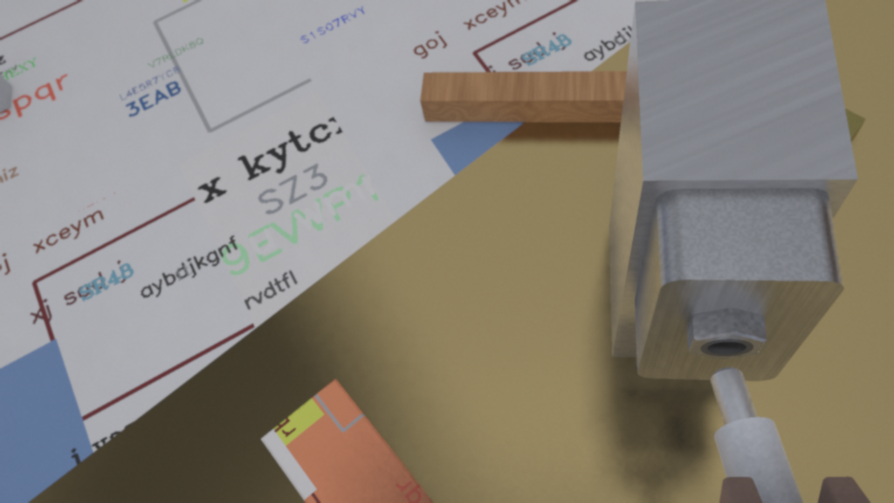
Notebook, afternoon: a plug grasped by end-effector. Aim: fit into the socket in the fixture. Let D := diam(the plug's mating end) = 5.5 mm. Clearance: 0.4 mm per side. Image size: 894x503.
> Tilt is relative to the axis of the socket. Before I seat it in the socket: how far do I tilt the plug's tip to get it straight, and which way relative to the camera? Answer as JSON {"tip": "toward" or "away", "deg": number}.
{"tip": "toward", "deg": 8.5}

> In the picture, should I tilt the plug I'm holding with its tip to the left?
No

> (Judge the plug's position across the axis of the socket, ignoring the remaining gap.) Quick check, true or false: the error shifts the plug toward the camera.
False

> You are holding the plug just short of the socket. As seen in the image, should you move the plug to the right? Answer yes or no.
Yes
